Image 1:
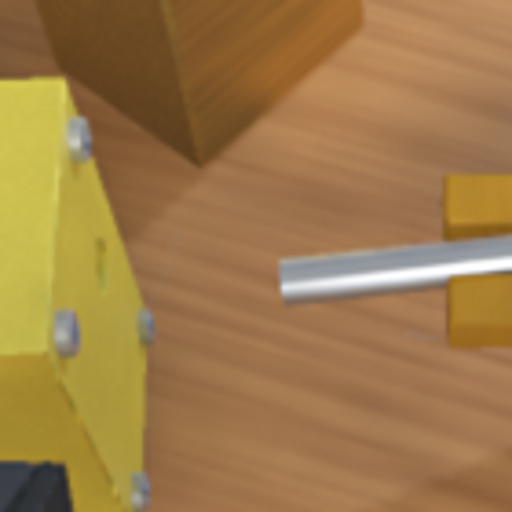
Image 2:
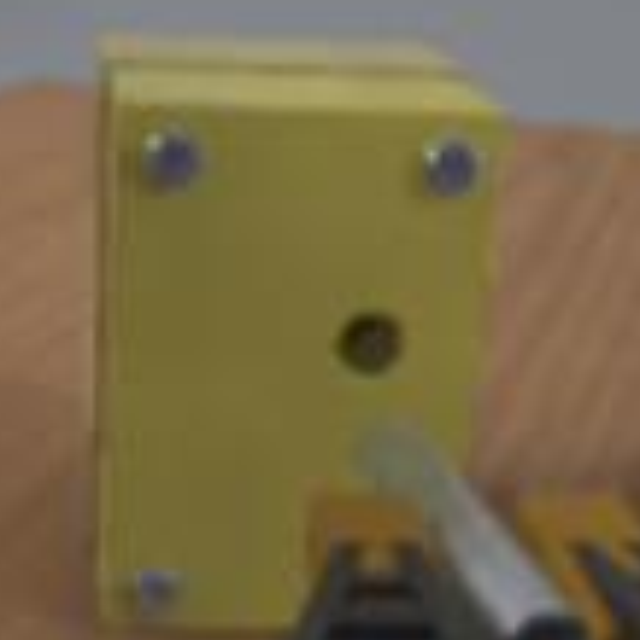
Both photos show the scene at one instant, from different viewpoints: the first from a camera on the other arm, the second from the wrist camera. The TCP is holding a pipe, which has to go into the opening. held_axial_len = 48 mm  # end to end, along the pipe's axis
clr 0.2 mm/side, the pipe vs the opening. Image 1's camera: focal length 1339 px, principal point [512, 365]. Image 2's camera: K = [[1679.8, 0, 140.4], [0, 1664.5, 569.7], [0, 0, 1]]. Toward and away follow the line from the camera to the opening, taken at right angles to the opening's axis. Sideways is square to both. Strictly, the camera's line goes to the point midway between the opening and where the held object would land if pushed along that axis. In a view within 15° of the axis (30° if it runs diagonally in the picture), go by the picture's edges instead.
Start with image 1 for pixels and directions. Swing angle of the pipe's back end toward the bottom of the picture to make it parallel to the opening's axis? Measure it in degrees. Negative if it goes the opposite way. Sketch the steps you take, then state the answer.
Tip at [282, 283]
30 mm back along its center line: [494, 260]
If it were straight, that would be at [494, 272]
The difference has a component of 12.2 px toward the top of the picture
At about 7.02 px/mm, that's 12.2 / 7.02 = 1.7 mm
Its back end leans asin(1.7 / 30) = 3° that way, so its tip points toward the bottom of the picture
Final answer: 3
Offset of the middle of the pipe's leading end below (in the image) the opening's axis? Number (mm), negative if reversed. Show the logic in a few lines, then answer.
Tip at [282, 283], opening at [102, 265]
Gap along the axis ≈ 24.3 mm
Pushed straight in, it lands at [105, 291]
Its miss has a component of 26.9 px toward the bottom of the picture
Scale that way ≈ 7.26 px/mm
Offset = 26.9 / 7.26 = 3.7 mm
Final answer: 3.7
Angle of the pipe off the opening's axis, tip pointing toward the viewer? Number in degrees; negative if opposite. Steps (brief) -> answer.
If it were straight, the pipe would be seen about 86° from end-on
It's seen about 86° from end-on
Its back end leans 86 - 86 = 0°
Final answer: 0
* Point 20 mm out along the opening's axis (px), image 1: [249, 258]
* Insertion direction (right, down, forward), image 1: [-0.99, 0.06, -0.10]
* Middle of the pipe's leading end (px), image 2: [385, 449]
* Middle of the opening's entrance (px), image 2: [370, 347]
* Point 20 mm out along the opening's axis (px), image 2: [406, 405]
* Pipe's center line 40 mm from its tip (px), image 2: [512, 611]
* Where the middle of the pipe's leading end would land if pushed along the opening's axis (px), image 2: [344, 373]
